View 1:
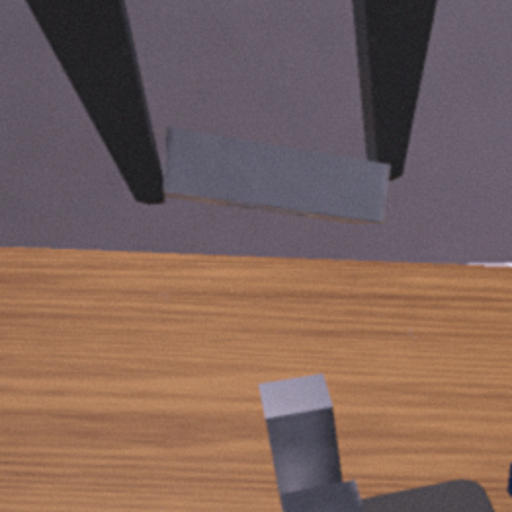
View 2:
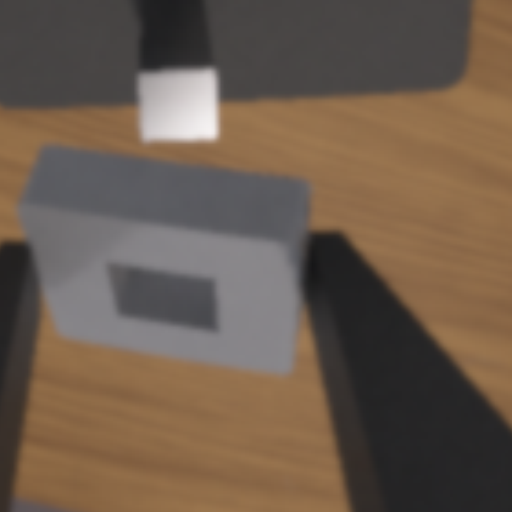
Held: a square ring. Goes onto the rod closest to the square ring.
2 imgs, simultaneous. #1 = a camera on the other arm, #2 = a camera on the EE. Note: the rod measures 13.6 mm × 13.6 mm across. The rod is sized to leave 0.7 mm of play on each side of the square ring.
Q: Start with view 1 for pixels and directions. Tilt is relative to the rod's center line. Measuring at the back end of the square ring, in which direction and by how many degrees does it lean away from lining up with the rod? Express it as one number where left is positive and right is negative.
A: -14°
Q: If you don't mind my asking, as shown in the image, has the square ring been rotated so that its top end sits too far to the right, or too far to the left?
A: Its top end sits 14° too far to the right.
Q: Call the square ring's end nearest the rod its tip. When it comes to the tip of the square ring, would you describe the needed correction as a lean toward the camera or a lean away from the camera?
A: Away
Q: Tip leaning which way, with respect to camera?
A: Toward the camera.
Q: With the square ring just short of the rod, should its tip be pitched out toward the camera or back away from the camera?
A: Back away from the camera
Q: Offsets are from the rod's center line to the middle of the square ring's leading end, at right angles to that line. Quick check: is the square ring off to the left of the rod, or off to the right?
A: It's off to the right.
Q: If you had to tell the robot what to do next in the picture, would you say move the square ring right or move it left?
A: I'd say move it left.
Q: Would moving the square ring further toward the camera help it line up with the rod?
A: Yes
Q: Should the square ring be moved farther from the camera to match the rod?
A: No
